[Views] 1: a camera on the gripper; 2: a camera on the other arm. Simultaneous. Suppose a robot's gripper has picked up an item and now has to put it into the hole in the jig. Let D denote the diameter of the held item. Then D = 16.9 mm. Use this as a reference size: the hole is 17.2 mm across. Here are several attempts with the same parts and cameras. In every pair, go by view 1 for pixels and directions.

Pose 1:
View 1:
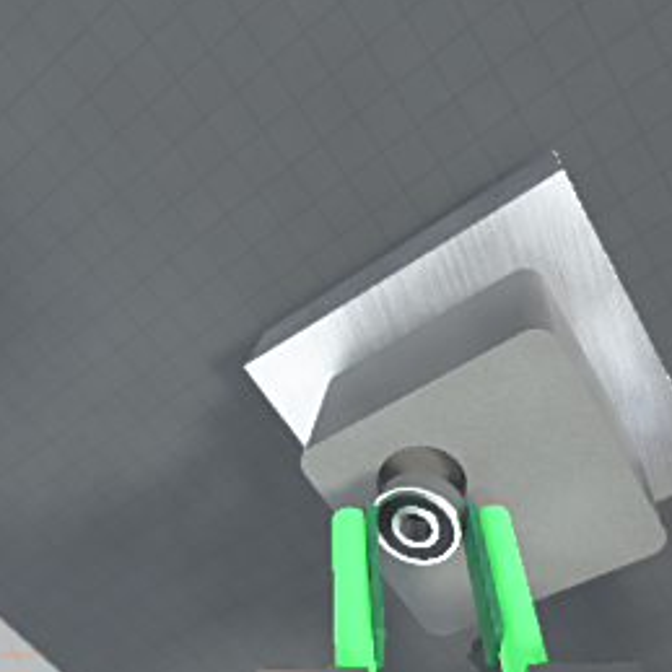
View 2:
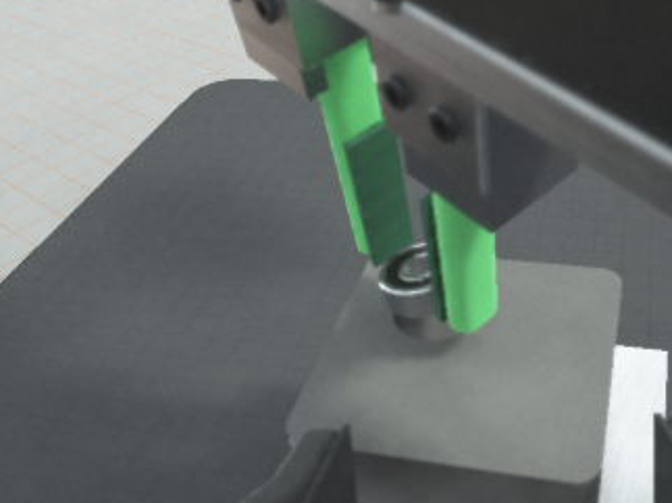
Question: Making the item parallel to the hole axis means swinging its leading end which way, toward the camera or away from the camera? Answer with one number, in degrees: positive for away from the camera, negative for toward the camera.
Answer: +3
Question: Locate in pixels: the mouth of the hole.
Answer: (421, 484)
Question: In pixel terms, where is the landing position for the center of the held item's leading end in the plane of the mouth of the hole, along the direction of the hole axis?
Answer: (424, 492)

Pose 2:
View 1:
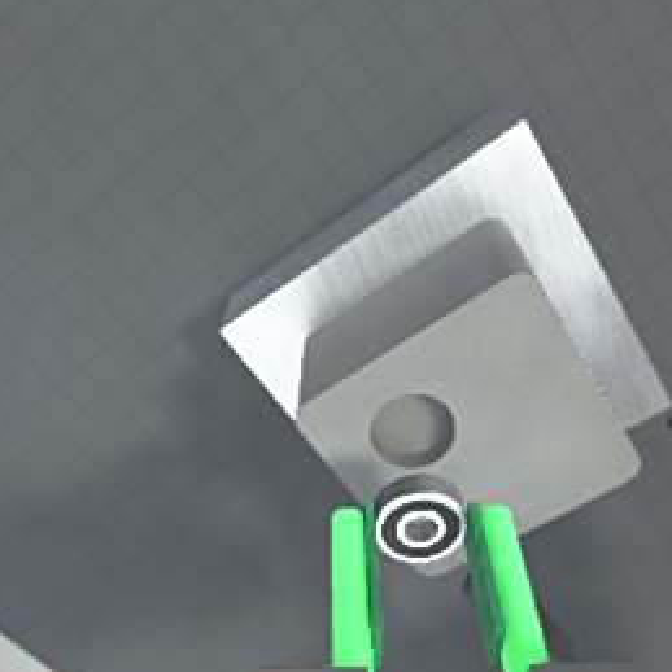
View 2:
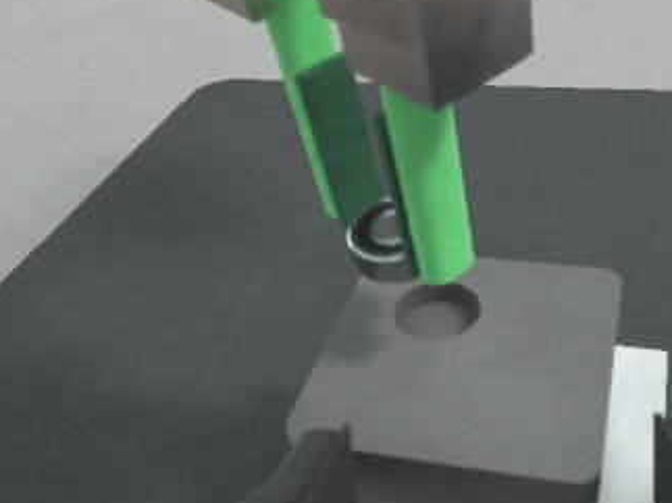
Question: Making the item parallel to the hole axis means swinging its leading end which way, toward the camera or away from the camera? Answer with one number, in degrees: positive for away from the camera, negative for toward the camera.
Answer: +5
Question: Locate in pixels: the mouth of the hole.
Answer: (413, 432)
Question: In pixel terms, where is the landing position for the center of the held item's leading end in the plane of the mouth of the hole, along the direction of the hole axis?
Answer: (411, 457)

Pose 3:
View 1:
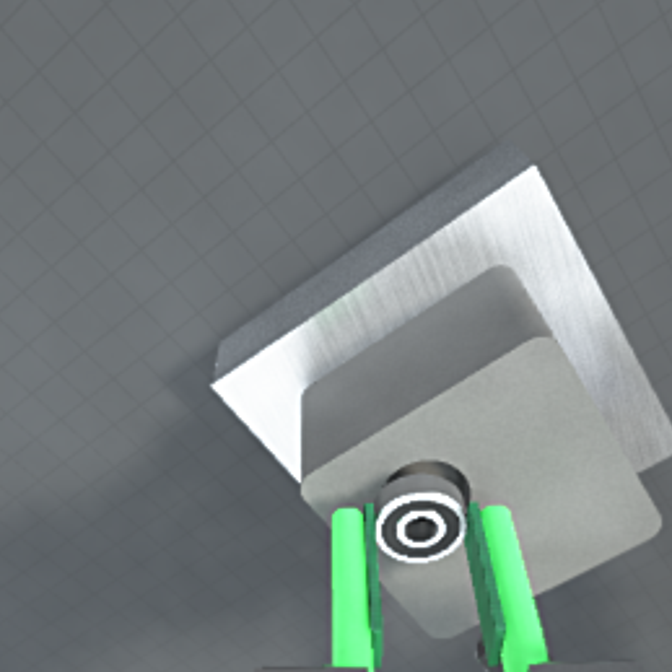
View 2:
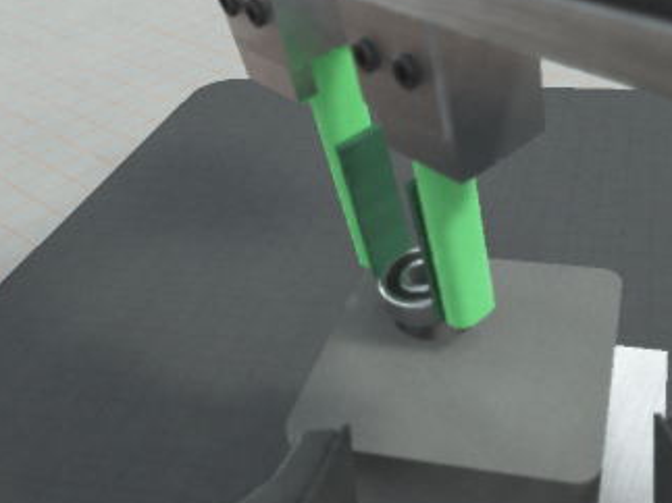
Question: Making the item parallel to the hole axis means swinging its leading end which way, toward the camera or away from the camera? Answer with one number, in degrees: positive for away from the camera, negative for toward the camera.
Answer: +4
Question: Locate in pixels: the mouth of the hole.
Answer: (425, 498)
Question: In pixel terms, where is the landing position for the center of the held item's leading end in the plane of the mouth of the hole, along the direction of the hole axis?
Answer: (416, 500)
